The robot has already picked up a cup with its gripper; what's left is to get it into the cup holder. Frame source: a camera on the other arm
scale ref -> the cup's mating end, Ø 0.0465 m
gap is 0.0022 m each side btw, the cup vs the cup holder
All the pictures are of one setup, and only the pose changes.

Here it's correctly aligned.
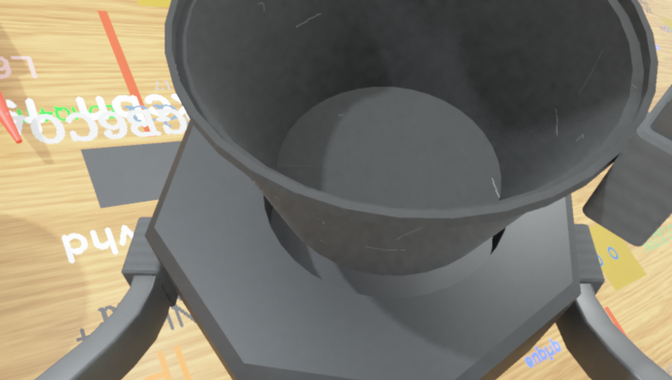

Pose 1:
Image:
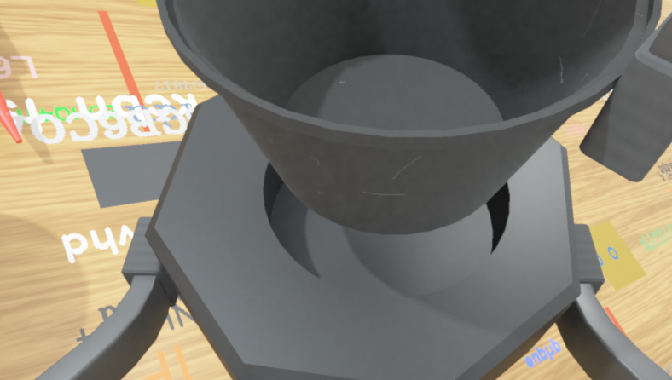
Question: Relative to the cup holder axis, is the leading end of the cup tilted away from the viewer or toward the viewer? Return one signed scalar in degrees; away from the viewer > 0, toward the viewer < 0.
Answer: -1
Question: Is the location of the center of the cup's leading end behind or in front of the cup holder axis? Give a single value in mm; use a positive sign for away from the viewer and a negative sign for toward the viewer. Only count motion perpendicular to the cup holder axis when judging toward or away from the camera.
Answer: 4.5
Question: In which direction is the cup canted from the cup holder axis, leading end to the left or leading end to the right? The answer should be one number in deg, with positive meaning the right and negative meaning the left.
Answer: 2
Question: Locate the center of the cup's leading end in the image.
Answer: x=390, y=134
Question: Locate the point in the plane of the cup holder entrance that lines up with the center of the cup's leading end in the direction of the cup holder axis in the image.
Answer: x=386, y=166

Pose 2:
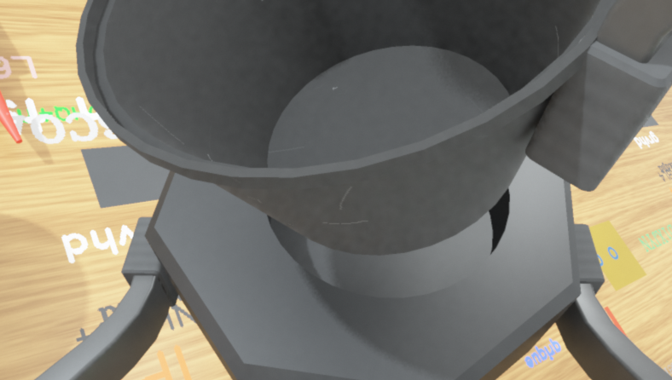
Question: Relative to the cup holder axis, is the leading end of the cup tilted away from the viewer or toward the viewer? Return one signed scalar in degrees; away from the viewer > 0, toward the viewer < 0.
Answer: 2
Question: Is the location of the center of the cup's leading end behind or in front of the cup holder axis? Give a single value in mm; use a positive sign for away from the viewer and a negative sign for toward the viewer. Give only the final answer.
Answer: -2.9
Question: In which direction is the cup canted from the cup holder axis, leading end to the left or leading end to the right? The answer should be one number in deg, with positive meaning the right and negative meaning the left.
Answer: 15
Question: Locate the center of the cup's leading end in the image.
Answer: x=387, y=138
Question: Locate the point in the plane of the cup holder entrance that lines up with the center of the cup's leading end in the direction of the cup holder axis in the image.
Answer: x=380, y=194

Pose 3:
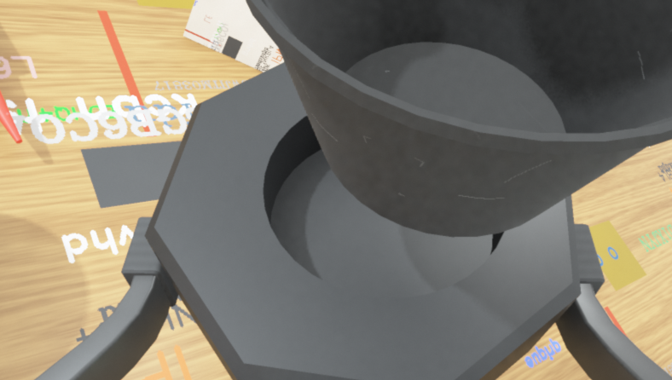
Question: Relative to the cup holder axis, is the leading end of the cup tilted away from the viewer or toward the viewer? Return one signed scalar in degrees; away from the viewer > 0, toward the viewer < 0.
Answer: -1
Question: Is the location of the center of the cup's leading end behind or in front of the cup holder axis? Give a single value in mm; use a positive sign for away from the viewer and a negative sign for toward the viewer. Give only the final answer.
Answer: 3.3
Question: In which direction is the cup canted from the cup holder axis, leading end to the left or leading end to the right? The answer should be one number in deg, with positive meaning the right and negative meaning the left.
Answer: -2
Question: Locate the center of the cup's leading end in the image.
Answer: x=444, y=128
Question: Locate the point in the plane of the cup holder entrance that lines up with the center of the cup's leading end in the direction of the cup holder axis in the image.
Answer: x=431, y=179

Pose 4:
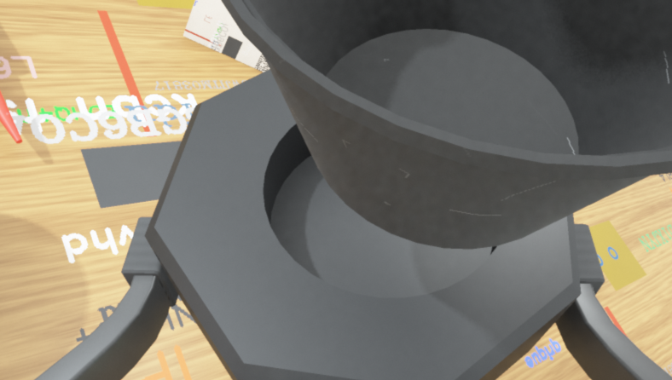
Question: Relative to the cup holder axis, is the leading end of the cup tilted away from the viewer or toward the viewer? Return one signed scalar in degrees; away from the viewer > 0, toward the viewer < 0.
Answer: 2
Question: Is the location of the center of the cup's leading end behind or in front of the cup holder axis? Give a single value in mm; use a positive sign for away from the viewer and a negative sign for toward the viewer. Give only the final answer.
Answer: -2.3
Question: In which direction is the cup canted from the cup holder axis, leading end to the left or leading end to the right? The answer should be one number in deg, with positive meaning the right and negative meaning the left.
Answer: -3
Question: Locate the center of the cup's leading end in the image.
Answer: x=444, y=125
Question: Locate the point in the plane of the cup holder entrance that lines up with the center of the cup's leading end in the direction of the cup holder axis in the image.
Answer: x=426, y=201

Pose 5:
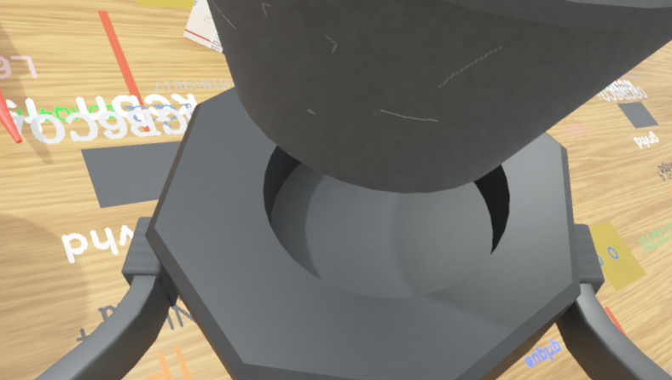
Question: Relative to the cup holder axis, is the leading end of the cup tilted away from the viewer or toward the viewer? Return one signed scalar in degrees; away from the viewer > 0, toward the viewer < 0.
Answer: -4
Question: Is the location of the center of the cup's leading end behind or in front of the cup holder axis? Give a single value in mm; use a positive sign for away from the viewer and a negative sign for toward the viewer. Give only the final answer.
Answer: -1.9
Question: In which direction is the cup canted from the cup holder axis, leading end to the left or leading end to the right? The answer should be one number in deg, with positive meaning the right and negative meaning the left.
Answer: -10
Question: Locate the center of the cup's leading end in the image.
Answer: x=381, y=74
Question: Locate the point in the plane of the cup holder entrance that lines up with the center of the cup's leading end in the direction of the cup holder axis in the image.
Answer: x=370, y=189

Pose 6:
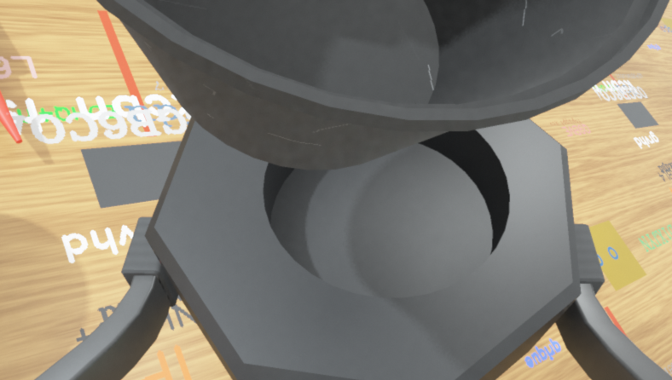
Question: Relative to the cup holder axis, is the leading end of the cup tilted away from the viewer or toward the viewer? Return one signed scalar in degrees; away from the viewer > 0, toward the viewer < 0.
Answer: 13
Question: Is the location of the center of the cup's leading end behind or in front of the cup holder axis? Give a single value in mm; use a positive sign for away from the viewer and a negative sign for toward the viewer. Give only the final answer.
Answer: 3.4
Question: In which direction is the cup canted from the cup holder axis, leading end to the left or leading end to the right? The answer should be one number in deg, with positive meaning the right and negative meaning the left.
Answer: -14
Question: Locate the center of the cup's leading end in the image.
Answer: x=305, y=33
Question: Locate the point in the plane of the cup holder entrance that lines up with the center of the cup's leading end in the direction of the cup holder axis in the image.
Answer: x=312, y=168

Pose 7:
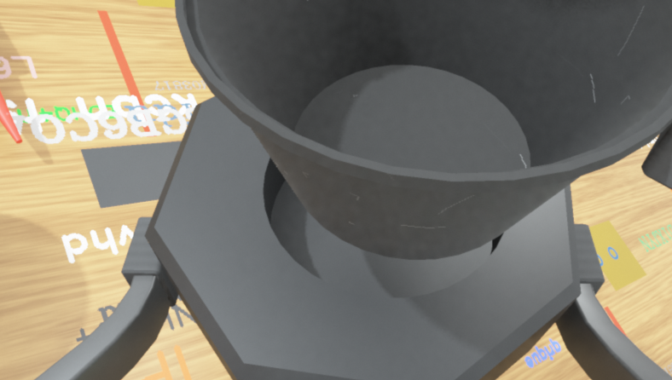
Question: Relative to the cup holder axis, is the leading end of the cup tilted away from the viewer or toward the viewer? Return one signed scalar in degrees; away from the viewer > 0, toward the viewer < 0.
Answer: 0
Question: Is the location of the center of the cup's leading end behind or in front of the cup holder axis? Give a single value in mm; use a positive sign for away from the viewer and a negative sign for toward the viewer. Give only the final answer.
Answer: -0.1
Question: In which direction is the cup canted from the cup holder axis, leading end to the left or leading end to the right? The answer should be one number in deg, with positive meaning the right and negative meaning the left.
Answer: 1
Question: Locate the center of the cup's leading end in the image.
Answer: x=409, y=150
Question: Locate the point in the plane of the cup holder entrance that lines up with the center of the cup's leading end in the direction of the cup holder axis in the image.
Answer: x=403, y=187
